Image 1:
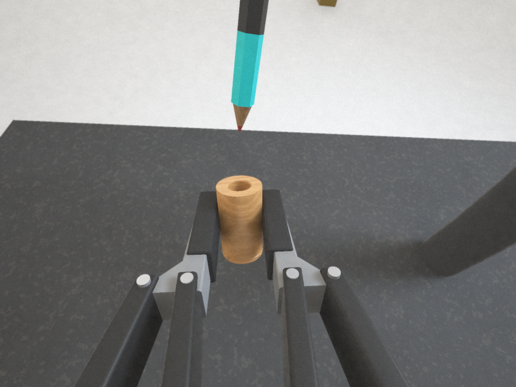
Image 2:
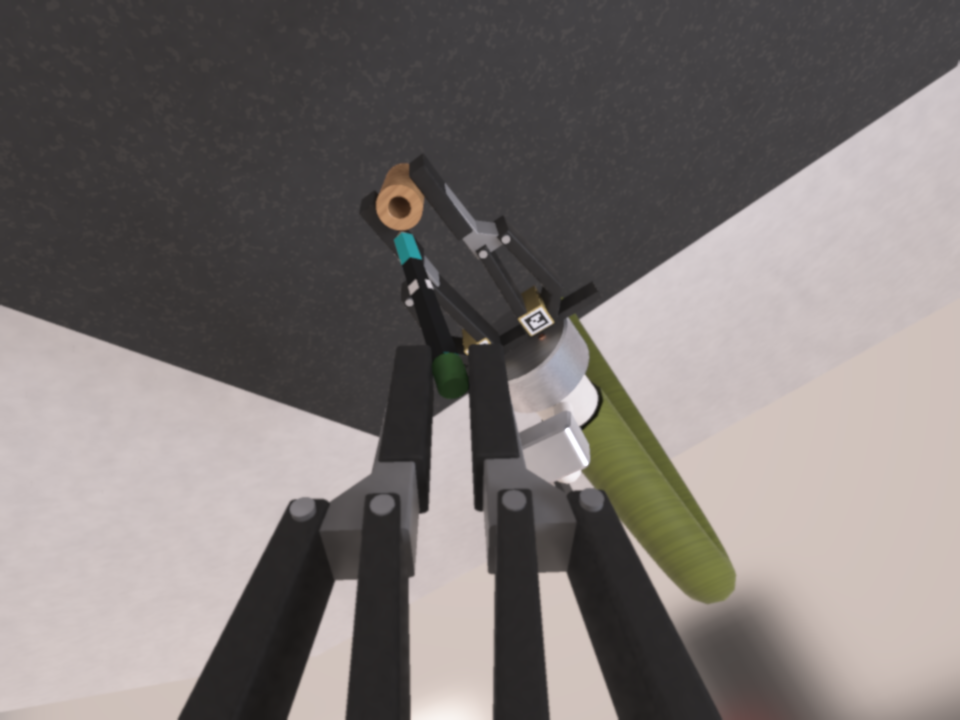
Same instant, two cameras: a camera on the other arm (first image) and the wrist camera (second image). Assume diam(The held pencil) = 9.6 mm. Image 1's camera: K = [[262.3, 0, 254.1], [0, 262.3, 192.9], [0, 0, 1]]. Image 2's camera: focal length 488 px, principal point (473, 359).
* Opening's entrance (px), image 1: (239, 185)
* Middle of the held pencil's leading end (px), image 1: (239, 131)
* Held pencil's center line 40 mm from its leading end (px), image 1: (251, 23)
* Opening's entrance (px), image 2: (399, 208)
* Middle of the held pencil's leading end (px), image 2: (400, 231)
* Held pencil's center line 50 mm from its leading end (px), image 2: (418, 282)
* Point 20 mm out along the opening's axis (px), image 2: (395, 222)
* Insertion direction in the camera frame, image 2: [-0.04, -0.58, 0.81]
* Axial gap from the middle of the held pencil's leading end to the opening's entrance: 27.8 mm
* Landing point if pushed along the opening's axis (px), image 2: (405, 211)
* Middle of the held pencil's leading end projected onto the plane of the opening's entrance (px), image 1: (242, 187)

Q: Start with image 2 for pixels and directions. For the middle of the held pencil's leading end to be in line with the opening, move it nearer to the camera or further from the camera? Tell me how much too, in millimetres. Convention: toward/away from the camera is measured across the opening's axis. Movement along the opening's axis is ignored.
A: Nearer, 0.6 mm

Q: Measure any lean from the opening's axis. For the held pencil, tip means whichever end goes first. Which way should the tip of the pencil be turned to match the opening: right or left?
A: Right

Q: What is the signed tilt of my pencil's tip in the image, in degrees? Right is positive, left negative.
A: -12.2°
